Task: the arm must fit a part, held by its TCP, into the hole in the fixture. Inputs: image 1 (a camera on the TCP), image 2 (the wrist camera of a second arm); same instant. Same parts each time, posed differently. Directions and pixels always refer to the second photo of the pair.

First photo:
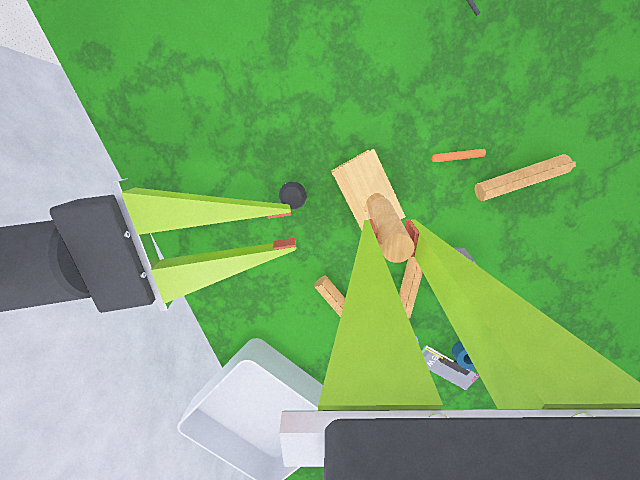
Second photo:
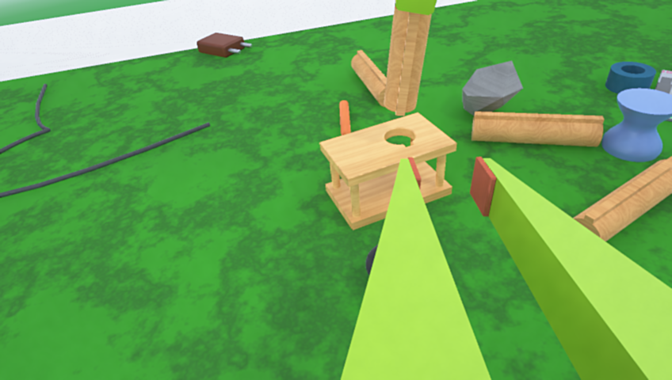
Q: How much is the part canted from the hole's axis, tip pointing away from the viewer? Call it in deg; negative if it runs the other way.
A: +3

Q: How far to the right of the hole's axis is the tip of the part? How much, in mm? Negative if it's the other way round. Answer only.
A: +0.1

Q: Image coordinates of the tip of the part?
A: (399, 104)

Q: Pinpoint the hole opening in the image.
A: (399, 135)

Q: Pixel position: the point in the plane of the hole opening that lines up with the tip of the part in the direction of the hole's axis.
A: (399, 135)

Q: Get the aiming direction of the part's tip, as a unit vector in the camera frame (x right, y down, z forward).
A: [-0.02, 0.73, 0.68]

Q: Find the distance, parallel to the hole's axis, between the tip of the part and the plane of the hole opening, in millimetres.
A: 20.7 mm

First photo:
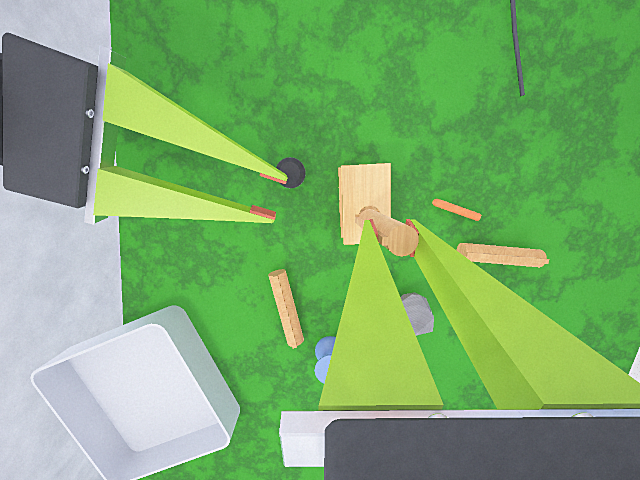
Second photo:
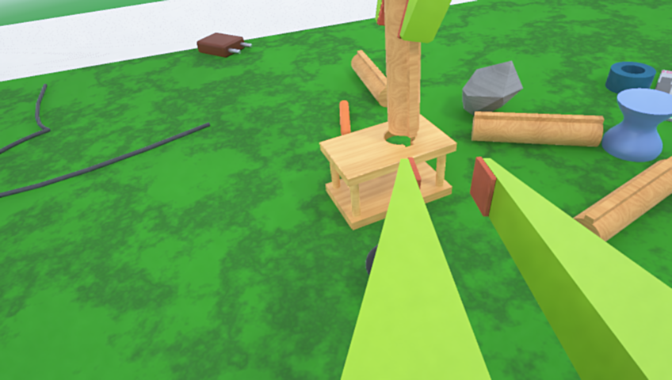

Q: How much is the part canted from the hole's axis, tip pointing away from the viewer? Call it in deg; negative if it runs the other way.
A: -3

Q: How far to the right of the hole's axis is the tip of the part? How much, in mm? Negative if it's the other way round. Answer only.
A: +2.4

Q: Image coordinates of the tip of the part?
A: (403, 128)

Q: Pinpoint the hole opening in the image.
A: (399, 135)

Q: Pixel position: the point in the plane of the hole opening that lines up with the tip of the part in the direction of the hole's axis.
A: (403, 136)

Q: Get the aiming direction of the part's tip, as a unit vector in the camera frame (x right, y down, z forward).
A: [0.10, 0.81, 0.58]

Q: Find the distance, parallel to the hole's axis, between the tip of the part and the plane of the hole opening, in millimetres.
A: 5.3 mm

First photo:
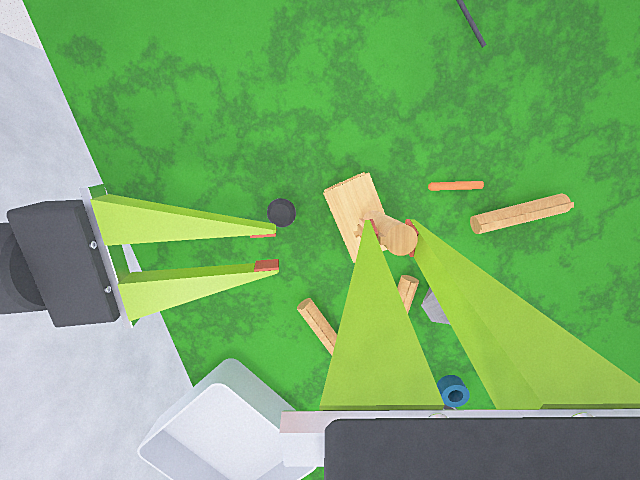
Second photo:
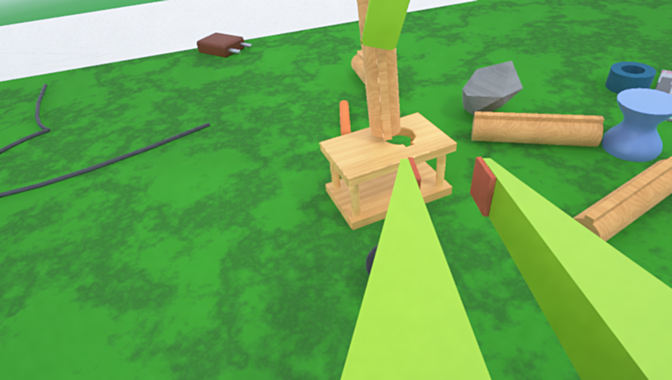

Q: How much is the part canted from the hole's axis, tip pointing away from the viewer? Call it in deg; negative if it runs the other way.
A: -2

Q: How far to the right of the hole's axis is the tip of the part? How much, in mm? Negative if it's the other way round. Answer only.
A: -8.3

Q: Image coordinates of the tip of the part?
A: (385, 129)

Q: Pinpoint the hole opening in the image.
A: (399, 135)

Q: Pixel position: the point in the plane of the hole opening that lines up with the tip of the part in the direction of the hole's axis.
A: (385, 133)

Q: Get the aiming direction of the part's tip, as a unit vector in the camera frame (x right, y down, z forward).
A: [0.14, 0.79, 0.59]

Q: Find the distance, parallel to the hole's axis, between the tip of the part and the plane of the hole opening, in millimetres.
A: 2.4 mm

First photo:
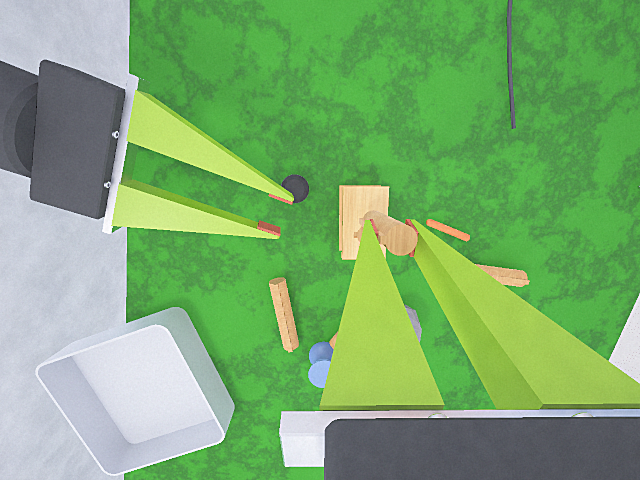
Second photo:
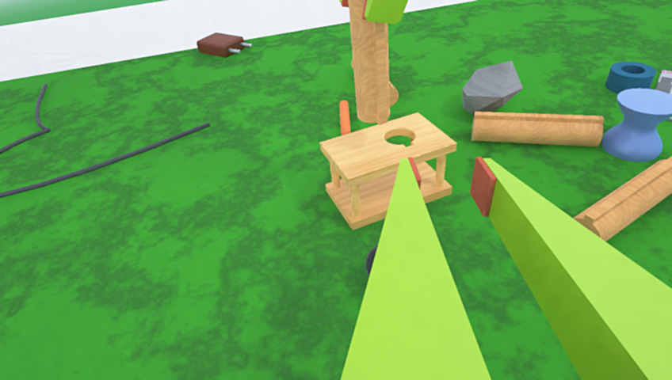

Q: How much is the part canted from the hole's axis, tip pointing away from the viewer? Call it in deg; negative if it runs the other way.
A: +1

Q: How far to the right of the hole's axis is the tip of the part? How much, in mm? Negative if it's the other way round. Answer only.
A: -14.6

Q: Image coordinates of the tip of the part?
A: (373, 114)

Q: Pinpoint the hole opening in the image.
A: (399, 135)

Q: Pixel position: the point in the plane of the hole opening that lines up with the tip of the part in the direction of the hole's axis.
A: (374, 142)

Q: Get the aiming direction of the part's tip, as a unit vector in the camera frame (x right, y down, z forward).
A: [0.10, 0.76, 0.64]

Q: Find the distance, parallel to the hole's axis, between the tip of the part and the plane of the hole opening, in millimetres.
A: 18.7 mm

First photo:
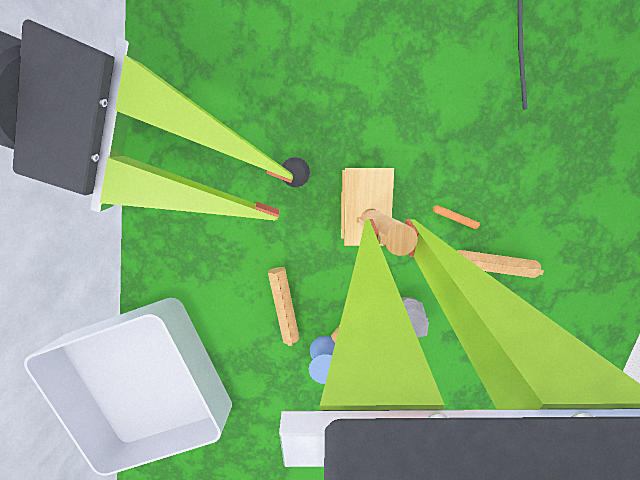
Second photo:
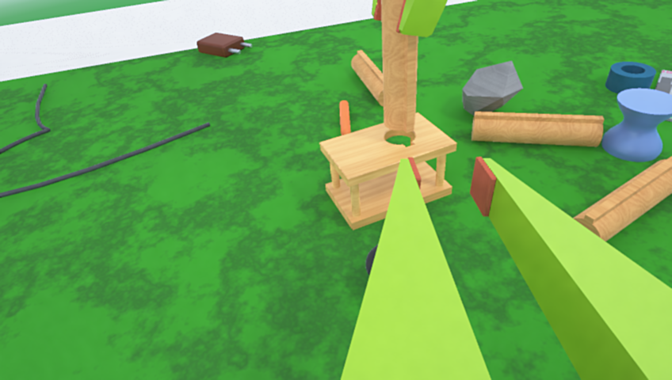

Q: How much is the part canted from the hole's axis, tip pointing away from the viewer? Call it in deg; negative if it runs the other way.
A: 0

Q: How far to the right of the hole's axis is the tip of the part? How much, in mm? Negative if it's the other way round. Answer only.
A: 0.0

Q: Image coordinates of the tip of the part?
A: (399, 122)

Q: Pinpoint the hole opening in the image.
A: (399, 135)

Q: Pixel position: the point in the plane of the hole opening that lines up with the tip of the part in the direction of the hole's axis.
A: (399, 135)

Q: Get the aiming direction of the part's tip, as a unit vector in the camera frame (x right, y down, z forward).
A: [0.09, 0.77, 0.63]

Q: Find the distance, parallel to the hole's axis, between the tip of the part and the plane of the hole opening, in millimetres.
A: 8.9 mm
